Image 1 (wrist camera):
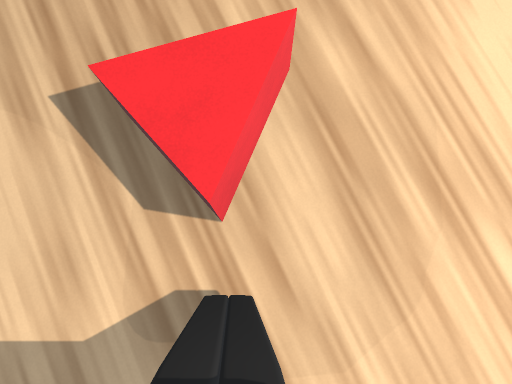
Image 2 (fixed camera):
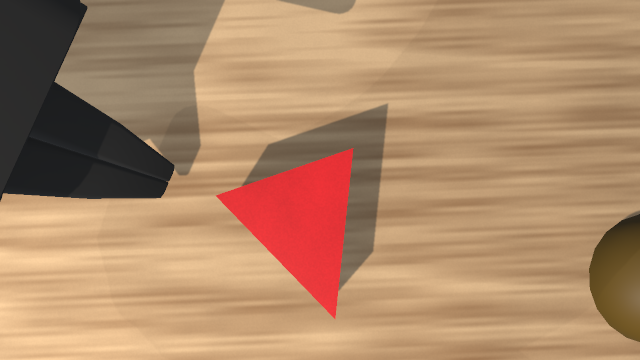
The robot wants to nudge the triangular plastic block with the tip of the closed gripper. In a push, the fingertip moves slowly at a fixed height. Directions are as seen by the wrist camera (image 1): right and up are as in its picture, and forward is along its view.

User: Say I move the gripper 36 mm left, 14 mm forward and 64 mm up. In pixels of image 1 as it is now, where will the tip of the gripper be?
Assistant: (120, 93)

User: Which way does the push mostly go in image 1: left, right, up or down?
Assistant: up

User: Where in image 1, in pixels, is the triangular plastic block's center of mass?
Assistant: (206, 114)

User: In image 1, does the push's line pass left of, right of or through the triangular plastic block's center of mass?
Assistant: Left of it

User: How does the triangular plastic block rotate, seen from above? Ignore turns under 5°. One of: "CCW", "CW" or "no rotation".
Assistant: CW

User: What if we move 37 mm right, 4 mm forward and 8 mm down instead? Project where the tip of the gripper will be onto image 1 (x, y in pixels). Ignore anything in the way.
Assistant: (352, 323)

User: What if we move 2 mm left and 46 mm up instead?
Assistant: (223, 142)

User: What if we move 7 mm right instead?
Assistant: (251, 300)
